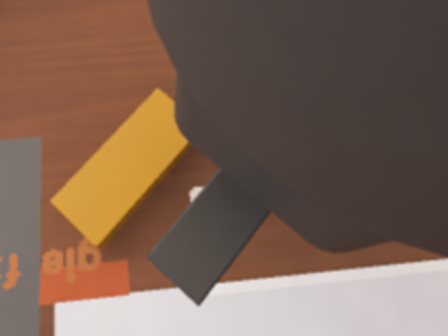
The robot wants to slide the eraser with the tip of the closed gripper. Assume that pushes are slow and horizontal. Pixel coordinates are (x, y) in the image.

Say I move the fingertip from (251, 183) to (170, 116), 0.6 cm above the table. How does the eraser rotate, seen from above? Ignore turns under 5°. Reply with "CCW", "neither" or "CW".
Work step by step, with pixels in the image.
In the image, it goes mostly left.
The center of mass is at (130, 165).
The push's line passes above the center of mass.
Pushing left, above the center of mass, turns it counterclockwise.
Answer: CCW
